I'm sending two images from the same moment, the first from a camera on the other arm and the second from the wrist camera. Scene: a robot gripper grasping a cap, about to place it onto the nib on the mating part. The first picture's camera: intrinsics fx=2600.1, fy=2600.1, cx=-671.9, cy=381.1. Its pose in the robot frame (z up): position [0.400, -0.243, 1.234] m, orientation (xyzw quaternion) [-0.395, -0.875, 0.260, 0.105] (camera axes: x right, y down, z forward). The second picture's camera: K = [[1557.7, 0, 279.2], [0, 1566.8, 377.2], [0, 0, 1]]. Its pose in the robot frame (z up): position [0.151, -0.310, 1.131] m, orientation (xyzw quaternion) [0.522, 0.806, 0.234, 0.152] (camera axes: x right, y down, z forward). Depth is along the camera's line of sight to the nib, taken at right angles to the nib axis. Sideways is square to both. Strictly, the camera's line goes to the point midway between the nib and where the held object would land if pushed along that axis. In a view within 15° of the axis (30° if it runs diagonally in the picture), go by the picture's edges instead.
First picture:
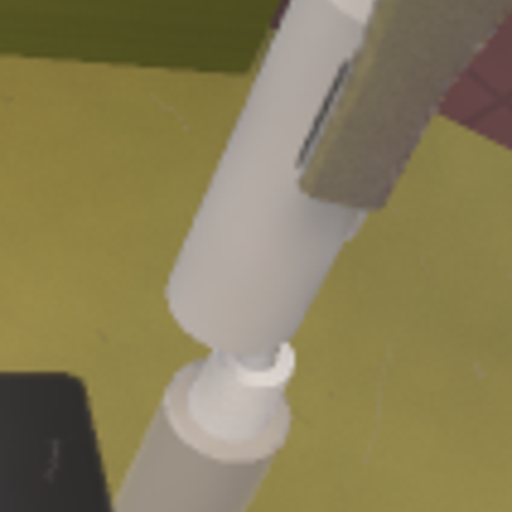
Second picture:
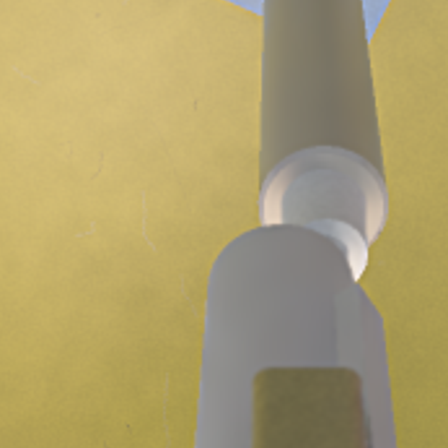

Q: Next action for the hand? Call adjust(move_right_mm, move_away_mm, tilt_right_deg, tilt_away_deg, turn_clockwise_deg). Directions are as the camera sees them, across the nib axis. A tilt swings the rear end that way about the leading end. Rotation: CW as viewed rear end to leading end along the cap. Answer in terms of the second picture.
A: adjust(4.5, 0.7, 0, 0, 0)
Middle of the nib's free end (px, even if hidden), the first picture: [274, 318]
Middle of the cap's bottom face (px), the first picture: [233, 301]
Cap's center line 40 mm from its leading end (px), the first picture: [347, 65]
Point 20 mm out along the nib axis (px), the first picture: [330, 209]
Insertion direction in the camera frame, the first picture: [0.02, 0.54, 0.84]
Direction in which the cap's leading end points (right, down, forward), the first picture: [0.02, 0.54, 0.84]
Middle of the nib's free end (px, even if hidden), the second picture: [327, 291]
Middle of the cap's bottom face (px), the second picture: [281, 288]
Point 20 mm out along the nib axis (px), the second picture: [333, 404]
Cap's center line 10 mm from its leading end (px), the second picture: [281, 342]
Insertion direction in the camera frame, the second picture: [0.00, -0.54, 0.84]
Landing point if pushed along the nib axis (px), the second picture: [281, 285]
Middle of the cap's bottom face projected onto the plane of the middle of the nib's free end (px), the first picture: [232, 304]
